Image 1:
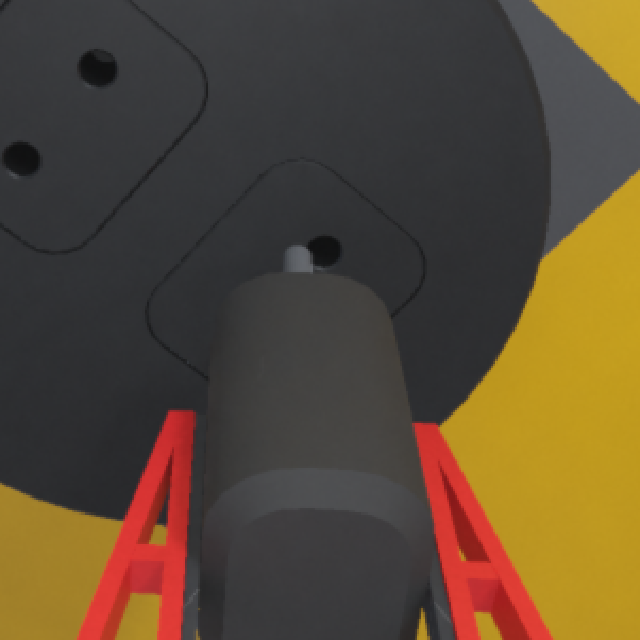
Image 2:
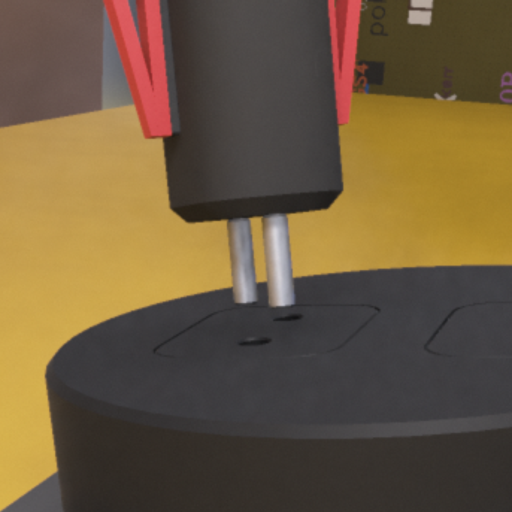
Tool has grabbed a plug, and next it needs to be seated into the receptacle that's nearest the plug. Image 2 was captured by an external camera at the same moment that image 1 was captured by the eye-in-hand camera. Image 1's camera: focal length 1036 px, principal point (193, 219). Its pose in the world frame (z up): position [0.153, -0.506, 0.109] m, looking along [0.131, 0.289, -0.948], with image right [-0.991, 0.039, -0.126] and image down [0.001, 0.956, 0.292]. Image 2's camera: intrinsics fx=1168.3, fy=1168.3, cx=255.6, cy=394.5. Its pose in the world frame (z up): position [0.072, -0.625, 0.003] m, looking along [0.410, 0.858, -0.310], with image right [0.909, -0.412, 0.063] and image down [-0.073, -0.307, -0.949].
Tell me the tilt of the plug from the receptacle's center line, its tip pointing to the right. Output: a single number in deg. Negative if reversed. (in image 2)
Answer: +1
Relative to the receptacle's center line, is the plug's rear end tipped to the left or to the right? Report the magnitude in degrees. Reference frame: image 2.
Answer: Left, 1°
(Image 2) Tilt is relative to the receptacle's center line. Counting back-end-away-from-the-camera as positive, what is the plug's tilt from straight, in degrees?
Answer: 7 degrees
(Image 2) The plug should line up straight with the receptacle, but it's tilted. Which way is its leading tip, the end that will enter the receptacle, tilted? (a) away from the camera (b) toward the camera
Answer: b
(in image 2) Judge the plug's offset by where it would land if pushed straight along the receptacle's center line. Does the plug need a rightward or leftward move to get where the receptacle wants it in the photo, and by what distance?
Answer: Rightward, 1.0 mm
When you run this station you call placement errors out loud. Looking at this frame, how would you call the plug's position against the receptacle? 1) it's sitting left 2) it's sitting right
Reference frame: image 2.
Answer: 1
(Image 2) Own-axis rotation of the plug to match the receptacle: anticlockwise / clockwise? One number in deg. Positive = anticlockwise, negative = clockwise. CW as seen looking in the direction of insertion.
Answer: -39
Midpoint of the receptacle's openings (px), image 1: (284, 293)
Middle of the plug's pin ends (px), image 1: (292, 306)
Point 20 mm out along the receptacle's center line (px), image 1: (294, 355)
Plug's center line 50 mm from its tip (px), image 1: (308, 547)
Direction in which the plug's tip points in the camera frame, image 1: [0.04, -0.50, 0.87]
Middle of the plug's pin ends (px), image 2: (263, 306)
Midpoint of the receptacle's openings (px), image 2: (271, 329)
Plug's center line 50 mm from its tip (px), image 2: (236, 13)
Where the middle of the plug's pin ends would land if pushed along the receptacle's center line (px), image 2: (265, 329)
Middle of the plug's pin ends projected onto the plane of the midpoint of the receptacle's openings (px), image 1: (290, 294)
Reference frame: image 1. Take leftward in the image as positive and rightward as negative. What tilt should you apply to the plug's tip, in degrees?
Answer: 3°
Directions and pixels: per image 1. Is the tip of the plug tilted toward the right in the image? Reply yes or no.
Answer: yes
